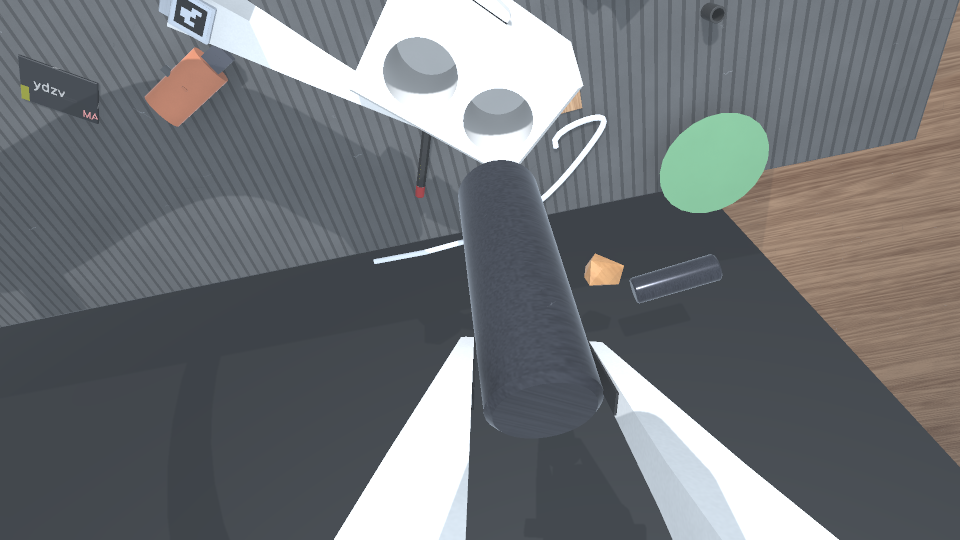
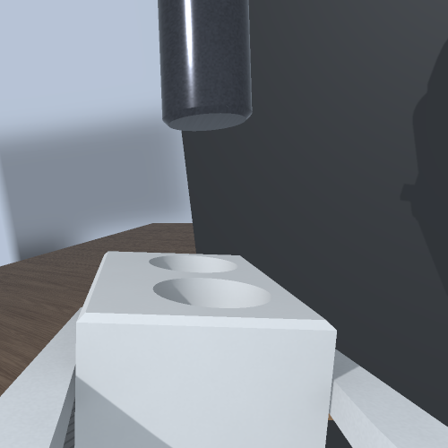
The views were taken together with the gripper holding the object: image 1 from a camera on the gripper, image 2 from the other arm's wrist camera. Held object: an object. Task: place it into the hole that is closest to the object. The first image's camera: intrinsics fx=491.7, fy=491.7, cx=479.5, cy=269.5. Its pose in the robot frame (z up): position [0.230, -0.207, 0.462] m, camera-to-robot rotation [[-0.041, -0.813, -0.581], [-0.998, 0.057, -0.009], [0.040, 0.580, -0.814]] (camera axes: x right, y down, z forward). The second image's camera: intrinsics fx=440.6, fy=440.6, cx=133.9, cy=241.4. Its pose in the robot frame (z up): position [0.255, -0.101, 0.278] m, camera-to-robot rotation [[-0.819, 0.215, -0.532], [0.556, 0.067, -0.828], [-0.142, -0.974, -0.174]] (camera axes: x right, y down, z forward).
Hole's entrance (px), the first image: [498, 122]
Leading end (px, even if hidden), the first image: [497, 191]
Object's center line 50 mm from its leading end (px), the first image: [517, 283]
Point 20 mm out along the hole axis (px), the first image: [498, 145]
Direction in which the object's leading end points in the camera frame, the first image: [-0.10, -0.70, 0.71]
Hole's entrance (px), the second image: [192, 263]
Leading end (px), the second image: [206, 122]
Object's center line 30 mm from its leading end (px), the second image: [203, 35]
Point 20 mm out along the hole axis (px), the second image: [195, 208]
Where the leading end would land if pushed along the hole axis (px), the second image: [199, 262]
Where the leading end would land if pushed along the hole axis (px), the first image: [497, 127]
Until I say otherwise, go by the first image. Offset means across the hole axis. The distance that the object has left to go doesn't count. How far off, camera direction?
2.8 mm too far from the camera.
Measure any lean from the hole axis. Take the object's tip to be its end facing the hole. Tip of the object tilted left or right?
Left
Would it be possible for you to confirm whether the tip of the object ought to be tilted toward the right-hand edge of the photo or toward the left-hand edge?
It ought to be tilted toward the right-hand edge.
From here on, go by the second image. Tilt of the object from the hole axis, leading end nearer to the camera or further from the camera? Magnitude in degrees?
Nearer, 5°
